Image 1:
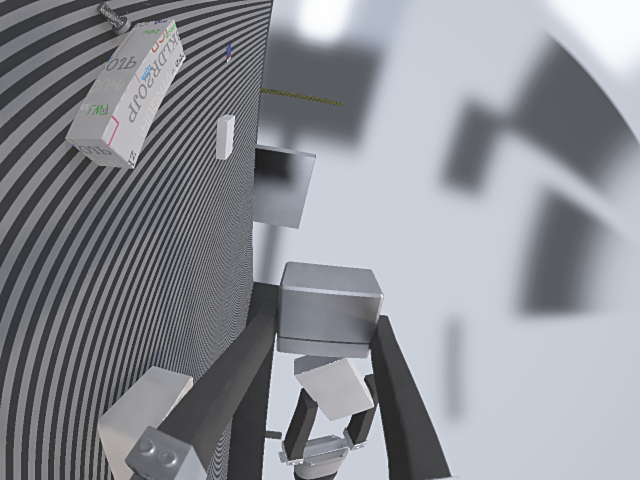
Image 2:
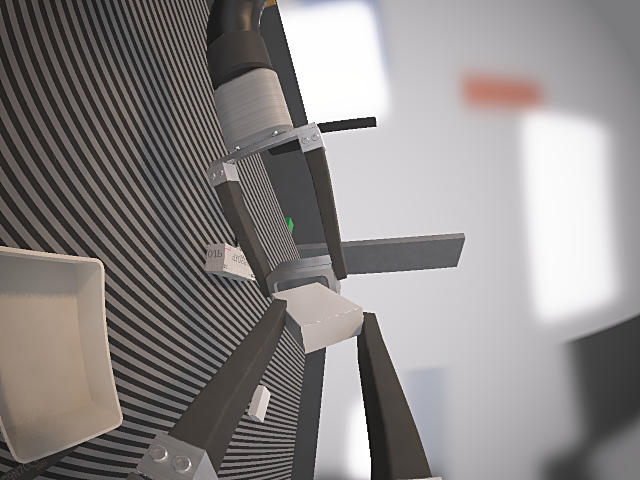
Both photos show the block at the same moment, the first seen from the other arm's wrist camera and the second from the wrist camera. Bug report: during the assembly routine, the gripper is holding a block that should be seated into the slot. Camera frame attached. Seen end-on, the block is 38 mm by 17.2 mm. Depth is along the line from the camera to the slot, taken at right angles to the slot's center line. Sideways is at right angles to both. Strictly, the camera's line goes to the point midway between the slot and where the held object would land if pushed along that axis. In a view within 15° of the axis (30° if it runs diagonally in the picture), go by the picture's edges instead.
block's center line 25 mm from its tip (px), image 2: (309, 308)

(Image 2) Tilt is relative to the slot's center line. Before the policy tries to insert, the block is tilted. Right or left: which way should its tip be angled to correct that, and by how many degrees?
Right, 25 degrees

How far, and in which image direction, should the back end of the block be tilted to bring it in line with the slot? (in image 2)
25° to the left
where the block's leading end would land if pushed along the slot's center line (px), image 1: (321, 340)
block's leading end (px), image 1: (318, 358)
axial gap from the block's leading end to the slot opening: 17 mm
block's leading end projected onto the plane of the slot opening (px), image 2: (300, 290)
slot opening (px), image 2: (302, 292)
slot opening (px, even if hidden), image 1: (322, 338)

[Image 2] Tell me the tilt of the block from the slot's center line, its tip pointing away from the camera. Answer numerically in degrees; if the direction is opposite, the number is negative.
19

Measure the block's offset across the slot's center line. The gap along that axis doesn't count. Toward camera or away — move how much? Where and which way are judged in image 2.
2 mm away from the camera.
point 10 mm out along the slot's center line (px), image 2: (300, 297)

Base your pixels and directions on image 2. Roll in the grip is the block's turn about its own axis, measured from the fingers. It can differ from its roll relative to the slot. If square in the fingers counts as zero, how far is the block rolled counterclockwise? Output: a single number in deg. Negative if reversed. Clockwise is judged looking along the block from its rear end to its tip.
17
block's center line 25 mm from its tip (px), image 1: (332, 380)
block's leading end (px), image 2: (297, 298)
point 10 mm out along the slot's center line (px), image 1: (320, 349)
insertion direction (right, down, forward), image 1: [0.11, -0.95, -0.30]
